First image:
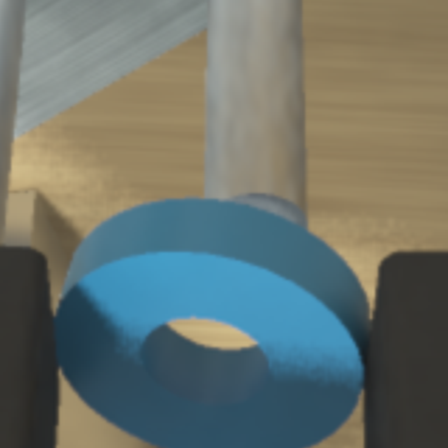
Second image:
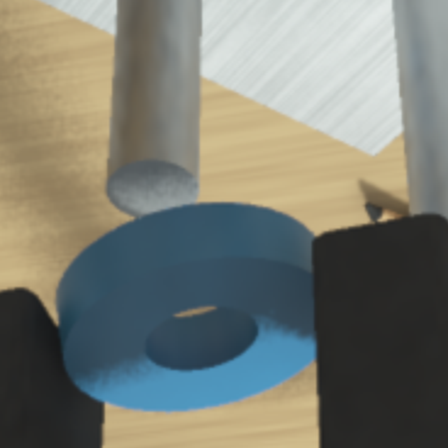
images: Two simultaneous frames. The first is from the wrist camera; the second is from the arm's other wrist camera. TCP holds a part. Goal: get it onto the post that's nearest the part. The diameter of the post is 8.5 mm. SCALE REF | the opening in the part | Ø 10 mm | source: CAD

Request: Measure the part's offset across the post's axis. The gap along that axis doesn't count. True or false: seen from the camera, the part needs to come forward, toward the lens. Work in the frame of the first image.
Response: False

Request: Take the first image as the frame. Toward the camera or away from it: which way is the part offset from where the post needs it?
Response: Toward

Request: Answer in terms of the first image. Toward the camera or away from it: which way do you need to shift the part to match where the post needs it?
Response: Away

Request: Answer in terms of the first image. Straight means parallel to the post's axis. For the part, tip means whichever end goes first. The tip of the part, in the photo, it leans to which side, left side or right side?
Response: right

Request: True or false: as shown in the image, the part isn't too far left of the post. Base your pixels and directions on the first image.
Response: False

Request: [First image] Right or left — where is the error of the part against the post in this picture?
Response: Left

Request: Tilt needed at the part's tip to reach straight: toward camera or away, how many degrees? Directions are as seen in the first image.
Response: Toward, 6°

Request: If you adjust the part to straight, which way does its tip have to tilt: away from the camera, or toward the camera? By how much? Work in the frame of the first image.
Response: Toward the camera, 6 degrees
